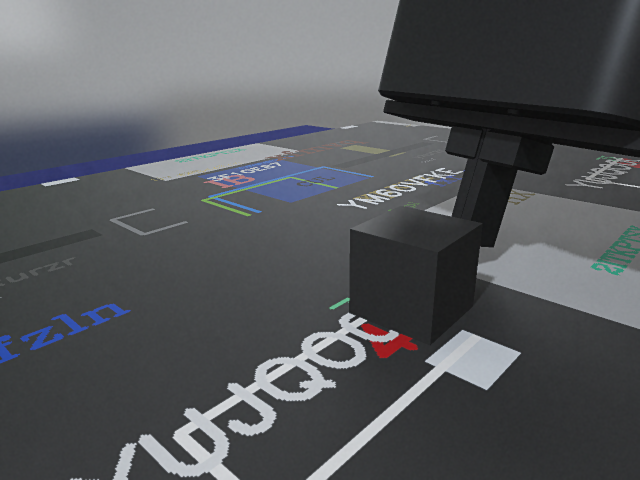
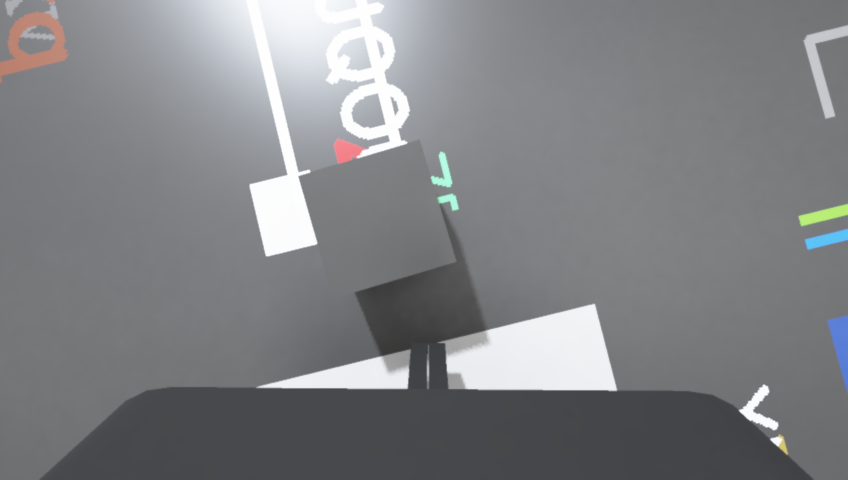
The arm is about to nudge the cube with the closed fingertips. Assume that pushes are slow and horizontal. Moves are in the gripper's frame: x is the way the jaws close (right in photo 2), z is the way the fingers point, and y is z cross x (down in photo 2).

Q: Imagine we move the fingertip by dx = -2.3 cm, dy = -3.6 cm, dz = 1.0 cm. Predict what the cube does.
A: It slides, and turns clockwise by about 40° (seen from above).

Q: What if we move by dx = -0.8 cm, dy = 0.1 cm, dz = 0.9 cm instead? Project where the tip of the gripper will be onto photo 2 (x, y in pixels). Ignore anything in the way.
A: (400, 362)
